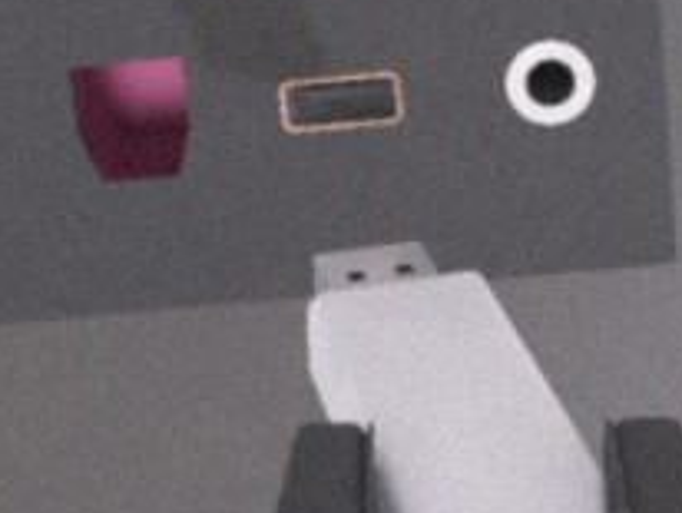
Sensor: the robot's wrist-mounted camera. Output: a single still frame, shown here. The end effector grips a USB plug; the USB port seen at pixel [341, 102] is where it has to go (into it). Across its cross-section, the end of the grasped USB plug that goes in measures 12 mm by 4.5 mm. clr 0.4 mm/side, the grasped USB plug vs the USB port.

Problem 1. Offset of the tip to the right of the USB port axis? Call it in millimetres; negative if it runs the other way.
4.5
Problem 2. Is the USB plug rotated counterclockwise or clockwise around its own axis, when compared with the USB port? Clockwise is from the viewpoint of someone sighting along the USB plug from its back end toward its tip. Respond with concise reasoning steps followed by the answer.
Across its tip, its midline runs from x=313, y=273 to x=420, y=257
Matched to the USB port, that would run from x=313, y=277 to x=420, y=253
So it's rolled about 5° clockwise
Answer: clockwise
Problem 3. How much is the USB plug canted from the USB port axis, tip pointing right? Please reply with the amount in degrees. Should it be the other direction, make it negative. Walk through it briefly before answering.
Tip at x=367, y=265
30 mm back along its center line: x=446, y=421
If it were straight, that would be at x=357, y=413
The difference has a component of 89.6 px right
At about 10.7 px/mm, that's 89.6 / 10.7 = 8.4 mm
Its back end leans asin(8.4 / 30) = 16° that way, so its tip points left
Answer: -16
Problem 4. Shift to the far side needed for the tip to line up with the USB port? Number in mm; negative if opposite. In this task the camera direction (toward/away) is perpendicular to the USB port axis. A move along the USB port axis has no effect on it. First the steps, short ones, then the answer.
Tip at x=367, y=265, USB port at x=341, y=102
Gap along the axis ≈ 13.5 mm
Pushed straight in, it lands at x=370, y=211
Its miss has a component of 106.6 px to the far side
Scale that way ≈ 8.06 px/mm
Offset = 106.6 / 8.06 = 13.2 mm
Answer: -13.2
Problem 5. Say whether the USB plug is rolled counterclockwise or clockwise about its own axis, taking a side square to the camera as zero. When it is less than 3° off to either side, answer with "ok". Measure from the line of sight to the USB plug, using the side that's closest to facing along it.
clockwise
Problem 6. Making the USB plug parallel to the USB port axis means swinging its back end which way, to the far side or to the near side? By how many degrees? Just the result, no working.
near side, 2°
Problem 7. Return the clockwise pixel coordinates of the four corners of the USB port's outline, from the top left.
x=282, y=86, x=394, y=75, x=398, y=118, x=288, y=128
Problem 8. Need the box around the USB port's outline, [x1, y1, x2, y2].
[282, 75, 398, 128]
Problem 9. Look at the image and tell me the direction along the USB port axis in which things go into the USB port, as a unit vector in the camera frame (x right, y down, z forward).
[-0.01, -0.26, 0.97]
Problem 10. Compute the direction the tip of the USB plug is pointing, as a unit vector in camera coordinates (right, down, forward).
[-0.28, -0.30, 0.91]
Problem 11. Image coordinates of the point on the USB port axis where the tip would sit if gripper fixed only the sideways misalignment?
x=335, y=149
